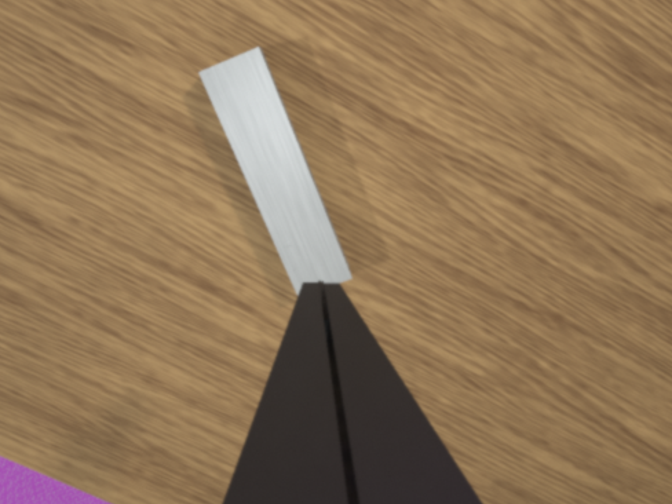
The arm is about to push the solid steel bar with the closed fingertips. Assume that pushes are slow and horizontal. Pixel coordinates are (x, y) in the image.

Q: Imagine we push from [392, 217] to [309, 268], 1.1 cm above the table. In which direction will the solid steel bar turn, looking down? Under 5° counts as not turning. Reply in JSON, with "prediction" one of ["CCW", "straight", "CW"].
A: {"prediction": "CW"}

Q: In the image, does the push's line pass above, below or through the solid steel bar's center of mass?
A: Below it

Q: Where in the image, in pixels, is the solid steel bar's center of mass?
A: [280, 177]

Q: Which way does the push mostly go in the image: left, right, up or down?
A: left
